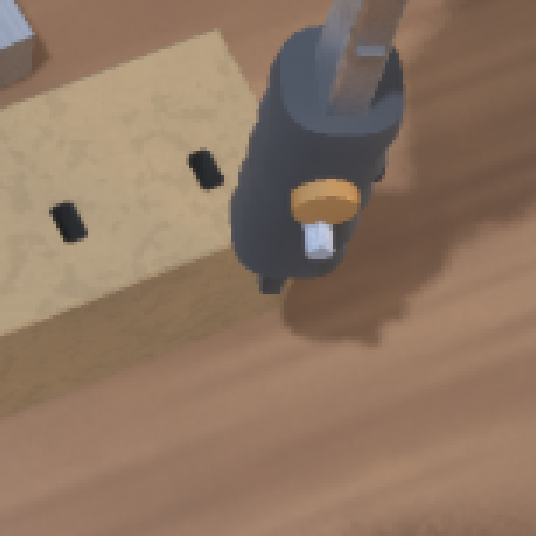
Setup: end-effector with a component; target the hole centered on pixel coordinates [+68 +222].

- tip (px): (269, 275)
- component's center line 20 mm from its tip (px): (305, 178)
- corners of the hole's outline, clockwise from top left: (46, 208), (71, 198), (90, 236), (65, 246)
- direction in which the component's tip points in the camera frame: [0.00, 0.40, 0.92]
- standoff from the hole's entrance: 1.6 mm
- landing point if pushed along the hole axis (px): (266, 282)
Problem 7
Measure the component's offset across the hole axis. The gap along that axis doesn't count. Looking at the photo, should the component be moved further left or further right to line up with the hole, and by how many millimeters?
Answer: Further left, 19.7 mm
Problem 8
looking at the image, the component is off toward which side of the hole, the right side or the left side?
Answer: the right side
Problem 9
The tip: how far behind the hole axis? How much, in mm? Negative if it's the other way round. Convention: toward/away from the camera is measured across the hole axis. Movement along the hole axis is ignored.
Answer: -1.2
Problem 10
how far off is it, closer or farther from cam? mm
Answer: closer, 1.2 mm
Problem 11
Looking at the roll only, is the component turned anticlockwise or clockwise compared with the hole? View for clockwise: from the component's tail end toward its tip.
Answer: clockwise
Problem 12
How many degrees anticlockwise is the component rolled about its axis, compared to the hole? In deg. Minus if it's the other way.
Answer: -23
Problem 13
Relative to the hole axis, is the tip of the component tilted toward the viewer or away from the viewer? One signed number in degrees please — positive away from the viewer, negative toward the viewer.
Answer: 0
